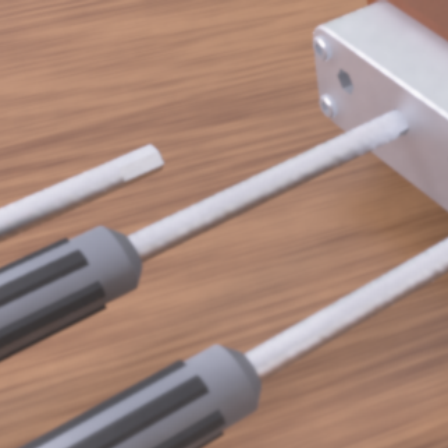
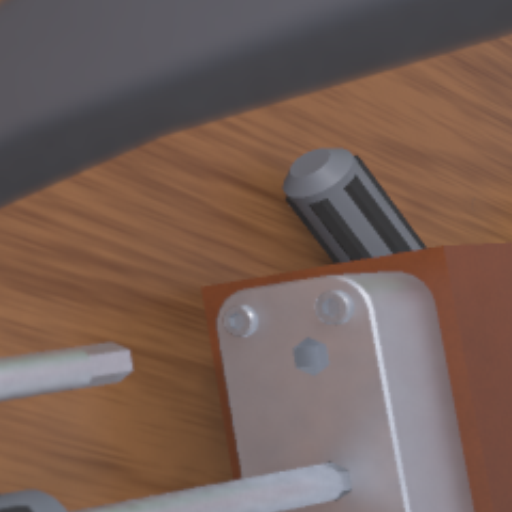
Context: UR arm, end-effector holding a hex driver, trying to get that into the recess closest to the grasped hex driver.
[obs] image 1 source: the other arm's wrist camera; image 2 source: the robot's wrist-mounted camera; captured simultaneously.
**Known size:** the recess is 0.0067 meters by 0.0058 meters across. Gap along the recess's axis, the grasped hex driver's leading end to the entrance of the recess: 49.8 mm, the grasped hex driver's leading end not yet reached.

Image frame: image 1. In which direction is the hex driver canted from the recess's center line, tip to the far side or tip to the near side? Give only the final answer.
far side
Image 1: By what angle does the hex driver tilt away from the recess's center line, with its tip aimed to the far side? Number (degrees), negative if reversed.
2
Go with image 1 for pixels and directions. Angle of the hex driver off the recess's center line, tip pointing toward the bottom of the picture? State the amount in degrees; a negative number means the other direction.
0
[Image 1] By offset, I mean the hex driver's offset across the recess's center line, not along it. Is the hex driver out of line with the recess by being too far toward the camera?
No
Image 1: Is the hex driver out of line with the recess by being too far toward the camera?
No
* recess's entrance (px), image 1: (345,81)
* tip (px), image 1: (157,156)
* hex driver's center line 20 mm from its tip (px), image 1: (74,193)
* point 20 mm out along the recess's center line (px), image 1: (277,112)
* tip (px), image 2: (117,361)
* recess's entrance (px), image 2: (310,356)
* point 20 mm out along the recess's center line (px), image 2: (239,364)
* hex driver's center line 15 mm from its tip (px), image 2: (52,371)
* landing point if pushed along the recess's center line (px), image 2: (308,341)
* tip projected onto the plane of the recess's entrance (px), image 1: (339,76)
